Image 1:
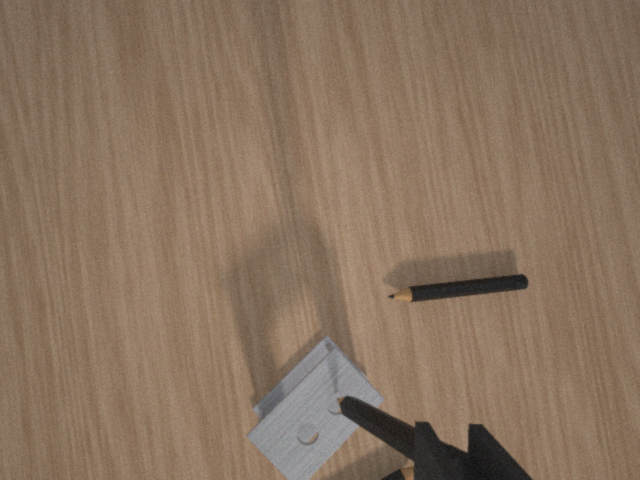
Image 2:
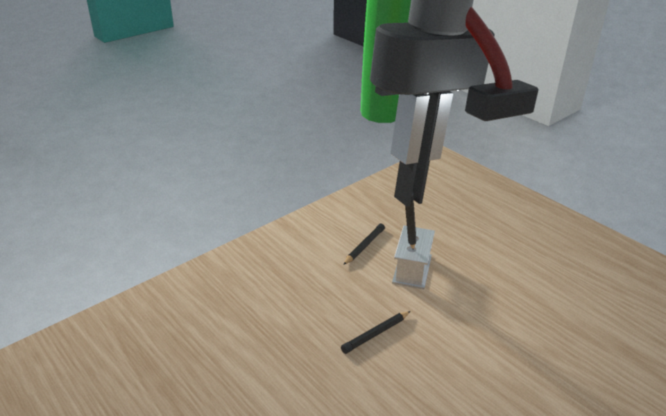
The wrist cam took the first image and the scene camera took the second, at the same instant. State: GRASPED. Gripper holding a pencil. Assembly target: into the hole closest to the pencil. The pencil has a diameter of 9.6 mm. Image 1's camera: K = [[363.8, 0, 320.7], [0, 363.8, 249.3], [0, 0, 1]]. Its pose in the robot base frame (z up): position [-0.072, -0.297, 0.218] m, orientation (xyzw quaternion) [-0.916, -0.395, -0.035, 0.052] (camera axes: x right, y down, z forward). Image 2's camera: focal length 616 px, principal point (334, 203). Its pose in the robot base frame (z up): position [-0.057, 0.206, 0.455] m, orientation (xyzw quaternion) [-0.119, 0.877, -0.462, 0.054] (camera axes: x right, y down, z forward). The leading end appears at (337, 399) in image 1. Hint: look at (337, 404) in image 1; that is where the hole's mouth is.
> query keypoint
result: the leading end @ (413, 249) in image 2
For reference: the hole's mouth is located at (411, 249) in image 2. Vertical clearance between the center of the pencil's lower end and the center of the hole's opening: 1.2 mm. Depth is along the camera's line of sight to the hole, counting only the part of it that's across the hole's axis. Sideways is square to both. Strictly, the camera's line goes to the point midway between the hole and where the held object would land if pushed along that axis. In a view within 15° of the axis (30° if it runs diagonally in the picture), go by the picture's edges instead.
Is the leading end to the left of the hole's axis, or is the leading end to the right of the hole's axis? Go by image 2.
right

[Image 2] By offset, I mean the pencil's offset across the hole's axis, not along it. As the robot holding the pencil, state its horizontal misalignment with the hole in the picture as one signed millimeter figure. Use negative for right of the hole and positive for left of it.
-1.6 mm

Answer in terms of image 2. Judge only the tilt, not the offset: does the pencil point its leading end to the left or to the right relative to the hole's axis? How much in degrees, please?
right, 7°

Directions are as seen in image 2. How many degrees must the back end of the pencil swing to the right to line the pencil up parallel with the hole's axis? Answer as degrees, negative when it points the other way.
7

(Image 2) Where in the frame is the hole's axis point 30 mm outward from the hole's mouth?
(414, 226)

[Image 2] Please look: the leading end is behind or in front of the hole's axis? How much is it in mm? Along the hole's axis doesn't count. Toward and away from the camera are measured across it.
in front, 2.1 mm

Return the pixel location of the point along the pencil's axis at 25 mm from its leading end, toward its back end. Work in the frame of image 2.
(411, 234)

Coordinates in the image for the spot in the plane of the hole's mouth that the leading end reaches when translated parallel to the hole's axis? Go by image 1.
(337, 398)

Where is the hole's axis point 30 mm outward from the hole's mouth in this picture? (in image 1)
(348, 430)

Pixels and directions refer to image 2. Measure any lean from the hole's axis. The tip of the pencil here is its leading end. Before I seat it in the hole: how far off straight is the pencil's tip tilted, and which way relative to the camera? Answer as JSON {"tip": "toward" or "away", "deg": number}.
{"tip": "away", "deg": 13}

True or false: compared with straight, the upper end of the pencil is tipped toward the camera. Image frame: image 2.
True

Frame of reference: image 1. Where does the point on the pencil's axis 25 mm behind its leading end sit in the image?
(360, 412)

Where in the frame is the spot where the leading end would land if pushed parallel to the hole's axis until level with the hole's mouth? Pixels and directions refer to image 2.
(412, 250)

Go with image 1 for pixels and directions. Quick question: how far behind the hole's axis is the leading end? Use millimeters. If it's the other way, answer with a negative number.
-2.4

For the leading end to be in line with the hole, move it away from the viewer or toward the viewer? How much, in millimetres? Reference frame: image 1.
away, 2.4 mm
